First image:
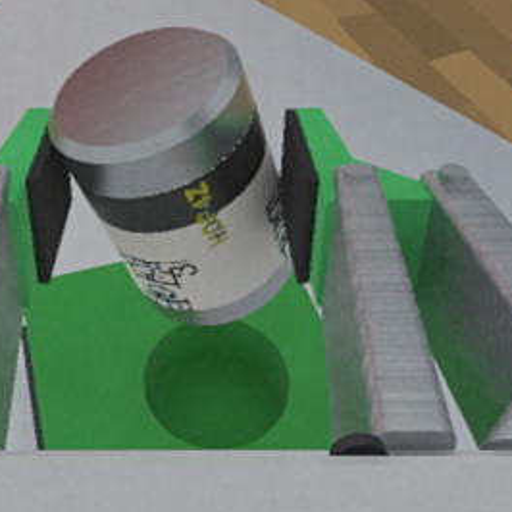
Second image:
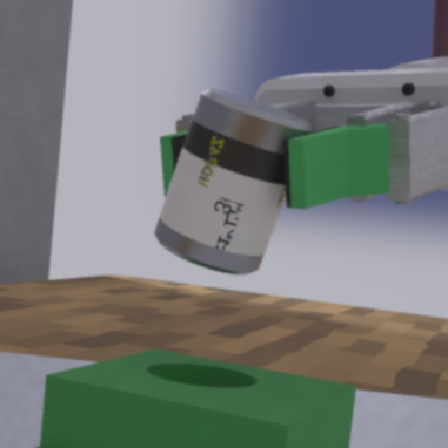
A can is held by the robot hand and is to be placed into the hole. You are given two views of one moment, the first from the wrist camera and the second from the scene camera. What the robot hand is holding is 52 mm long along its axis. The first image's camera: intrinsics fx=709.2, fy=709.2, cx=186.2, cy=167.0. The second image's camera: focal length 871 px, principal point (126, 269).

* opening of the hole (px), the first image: (216, 378)
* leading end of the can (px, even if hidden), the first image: (219, 259)
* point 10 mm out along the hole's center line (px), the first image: (217, 357)
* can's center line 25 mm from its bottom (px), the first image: (185, 185)
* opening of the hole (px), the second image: (201, 374)
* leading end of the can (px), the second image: (204, 254)
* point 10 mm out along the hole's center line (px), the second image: (204, 346)
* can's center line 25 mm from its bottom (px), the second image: (229, 185)
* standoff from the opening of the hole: 42.1 mm
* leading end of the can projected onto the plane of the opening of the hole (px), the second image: (192, 376)
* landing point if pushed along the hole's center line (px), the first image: (214, 360)

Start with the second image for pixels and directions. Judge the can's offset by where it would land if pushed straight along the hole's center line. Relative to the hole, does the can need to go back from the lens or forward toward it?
Back from the lens, 4.5 mm.

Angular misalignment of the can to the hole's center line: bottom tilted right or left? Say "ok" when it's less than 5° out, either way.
left

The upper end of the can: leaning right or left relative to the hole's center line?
right

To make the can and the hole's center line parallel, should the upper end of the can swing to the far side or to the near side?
far side

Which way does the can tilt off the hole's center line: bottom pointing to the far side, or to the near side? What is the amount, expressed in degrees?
12° to the far side

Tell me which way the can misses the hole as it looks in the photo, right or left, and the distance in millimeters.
Left, 3.1 millimeters

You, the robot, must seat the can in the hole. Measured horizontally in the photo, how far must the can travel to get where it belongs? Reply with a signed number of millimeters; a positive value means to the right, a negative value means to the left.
+3.1 mm

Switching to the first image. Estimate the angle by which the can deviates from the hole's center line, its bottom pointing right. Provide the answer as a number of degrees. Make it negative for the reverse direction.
18

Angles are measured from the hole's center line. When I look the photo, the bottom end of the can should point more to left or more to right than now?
left
